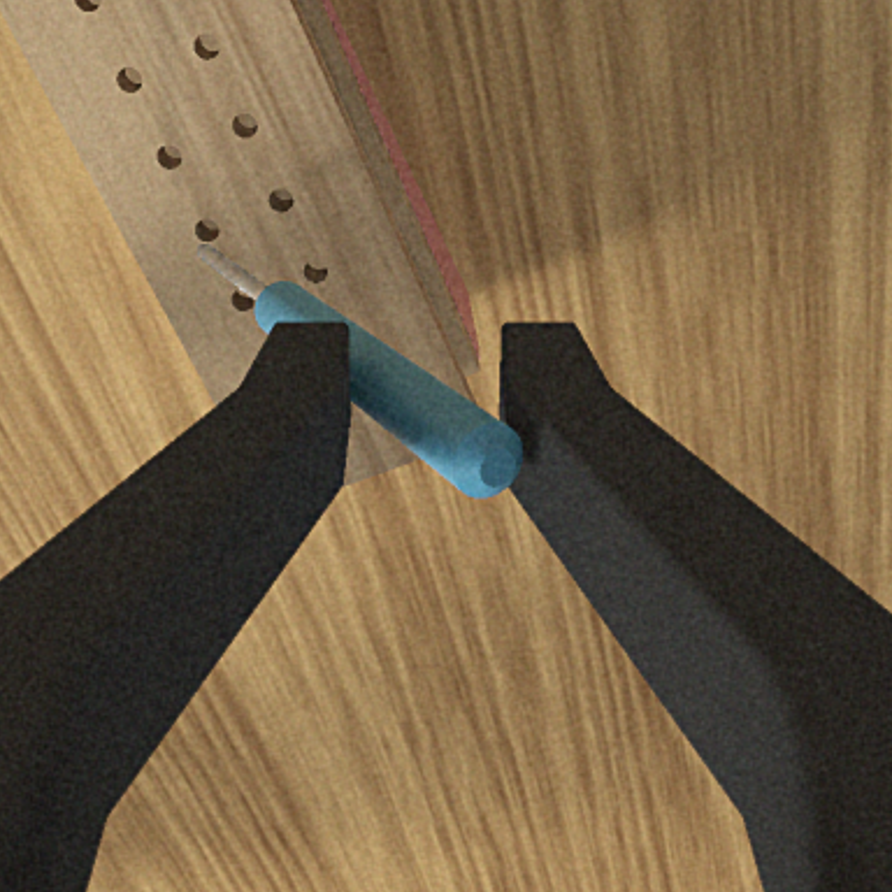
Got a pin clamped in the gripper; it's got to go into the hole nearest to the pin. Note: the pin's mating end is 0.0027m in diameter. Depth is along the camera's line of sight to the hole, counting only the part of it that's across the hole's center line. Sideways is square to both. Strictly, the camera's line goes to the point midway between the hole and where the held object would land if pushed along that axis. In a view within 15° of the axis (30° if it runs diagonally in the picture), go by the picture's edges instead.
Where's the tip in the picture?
[198, 246]

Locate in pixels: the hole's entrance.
[207, 230]

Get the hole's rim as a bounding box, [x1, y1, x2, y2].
[194, 219, 219, 242]

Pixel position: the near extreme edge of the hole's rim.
[211, 220]

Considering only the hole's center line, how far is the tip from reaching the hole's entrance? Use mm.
9.6 mm

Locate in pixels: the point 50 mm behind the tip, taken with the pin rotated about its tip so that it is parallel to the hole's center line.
[137, 379]

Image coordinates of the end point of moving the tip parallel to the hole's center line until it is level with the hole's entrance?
[207, 227]

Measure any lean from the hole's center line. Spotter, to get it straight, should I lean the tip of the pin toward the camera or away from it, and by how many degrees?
Toward the camera, 18°

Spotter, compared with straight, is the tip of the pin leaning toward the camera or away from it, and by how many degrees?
Away from the camera, 18°

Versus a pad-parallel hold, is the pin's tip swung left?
yes

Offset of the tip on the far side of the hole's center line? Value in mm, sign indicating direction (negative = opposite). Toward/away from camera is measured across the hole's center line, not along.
-0.6

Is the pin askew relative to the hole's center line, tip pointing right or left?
left

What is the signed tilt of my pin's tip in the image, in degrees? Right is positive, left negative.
-20°
